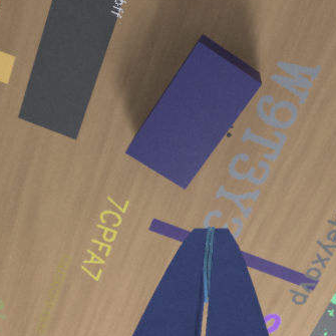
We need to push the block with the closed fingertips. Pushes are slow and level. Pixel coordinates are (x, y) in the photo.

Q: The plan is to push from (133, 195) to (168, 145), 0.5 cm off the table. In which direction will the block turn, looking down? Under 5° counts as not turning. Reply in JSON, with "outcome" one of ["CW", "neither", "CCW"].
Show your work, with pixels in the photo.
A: In the photo, it goes mostly up.
The center of mass is at (193, 111). Projected to the push's height, it's at (195, 107).
The push's line passes through the center of mass.
Pushing up, through the center of mass, slides it with almost no turn.
Answer: {"outcome": "neither"}
